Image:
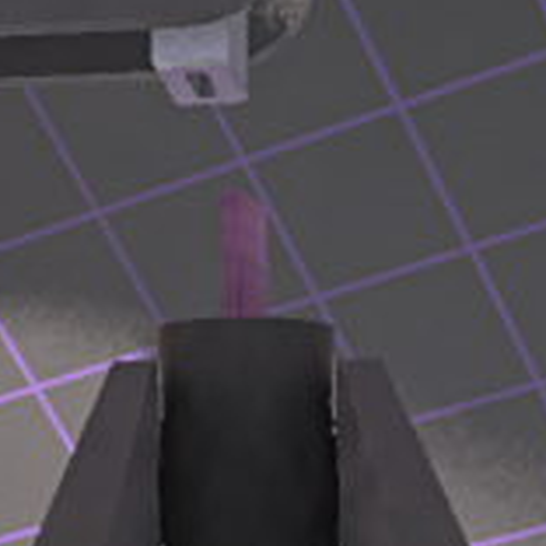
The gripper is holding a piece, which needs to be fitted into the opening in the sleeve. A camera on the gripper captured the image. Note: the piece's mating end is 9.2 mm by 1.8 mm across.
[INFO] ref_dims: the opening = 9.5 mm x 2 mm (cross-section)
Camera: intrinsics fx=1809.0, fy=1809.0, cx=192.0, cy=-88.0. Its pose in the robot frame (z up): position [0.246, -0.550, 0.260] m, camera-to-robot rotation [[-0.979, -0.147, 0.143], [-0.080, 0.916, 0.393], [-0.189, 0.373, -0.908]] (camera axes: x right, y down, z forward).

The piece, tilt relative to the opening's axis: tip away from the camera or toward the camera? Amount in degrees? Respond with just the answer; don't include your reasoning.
0.0 degrees
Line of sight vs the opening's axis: 75.6 degrees
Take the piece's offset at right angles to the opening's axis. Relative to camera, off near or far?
Near
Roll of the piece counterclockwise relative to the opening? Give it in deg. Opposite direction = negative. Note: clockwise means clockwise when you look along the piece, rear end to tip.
8.6
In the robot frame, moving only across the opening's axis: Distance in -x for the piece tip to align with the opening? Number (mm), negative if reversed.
-3.8
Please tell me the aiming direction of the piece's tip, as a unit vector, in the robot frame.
[0.19, -0.73, -0.66]
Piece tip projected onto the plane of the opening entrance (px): [241, 75]
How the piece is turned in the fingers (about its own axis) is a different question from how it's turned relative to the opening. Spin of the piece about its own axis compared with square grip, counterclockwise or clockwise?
Counterclockwise
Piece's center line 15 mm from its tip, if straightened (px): [246, 379]
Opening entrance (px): [201, 85]
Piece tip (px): [243, 200]
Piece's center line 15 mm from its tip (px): [246, 379]
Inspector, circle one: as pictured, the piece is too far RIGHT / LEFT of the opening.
Right
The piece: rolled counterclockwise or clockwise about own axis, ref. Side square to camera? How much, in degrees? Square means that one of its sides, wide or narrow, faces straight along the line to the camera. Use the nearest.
14.7 degrees counterclockwise
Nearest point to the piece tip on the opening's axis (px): [202, 208]
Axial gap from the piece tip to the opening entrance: 11.1 mm
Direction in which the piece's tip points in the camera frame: [-0.01, -0.94, 0.34]
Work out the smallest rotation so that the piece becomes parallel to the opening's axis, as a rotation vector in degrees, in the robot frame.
[0, 0, 0]
